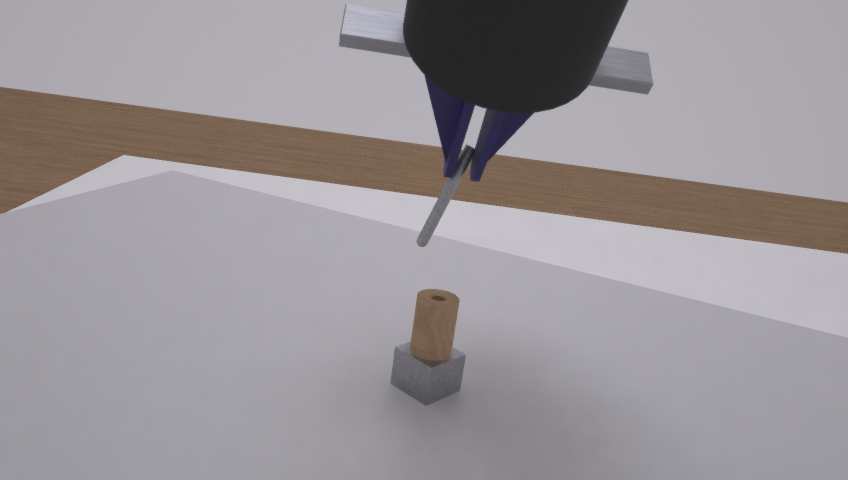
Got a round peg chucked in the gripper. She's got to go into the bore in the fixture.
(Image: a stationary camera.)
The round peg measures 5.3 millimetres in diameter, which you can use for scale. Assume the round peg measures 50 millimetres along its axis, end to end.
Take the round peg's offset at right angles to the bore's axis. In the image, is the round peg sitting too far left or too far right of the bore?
Left
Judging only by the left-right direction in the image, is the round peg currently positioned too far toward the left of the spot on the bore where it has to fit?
Yes
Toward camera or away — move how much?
26.7 mm toward the camera.
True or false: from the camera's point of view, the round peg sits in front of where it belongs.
False
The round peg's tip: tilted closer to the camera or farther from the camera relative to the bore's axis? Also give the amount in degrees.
Closer, 9 deg
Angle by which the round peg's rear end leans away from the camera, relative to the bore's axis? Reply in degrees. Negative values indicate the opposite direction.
+9
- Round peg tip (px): (419, 246)
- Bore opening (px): (438, 297)
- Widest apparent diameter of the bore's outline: 15 px
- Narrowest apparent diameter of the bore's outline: 6 px
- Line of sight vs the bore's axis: 67 deg
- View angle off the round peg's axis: 80 deg
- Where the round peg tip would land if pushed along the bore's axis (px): (416, 271)
